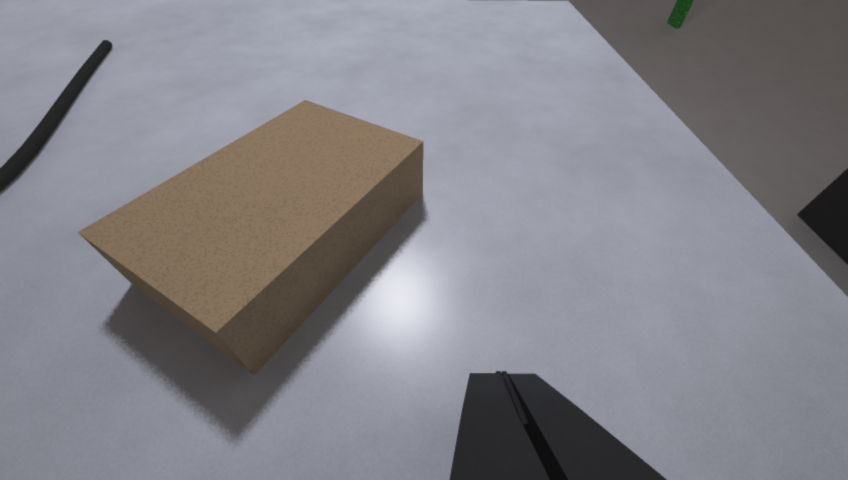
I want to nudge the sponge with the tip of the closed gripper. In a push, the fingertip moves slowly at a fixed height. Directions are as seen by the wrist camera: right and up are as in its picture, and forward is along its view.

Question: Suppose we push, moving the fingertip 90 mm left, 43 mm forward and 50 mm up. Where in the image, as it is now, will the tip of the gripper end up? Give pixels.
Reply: [246, 215]

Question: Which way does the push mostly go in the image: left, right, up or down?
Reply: left

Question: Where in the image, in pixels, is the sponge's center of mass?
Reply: [285, 208]

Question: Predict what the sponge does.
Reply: It slides, and turns clockwise by about 35° (seen from above).

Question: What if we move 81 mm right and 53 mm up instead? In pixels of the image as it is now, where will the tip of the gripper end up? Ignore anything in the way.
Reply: [798, 194]

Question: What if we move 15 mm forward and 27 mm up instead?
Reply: [489, 281]
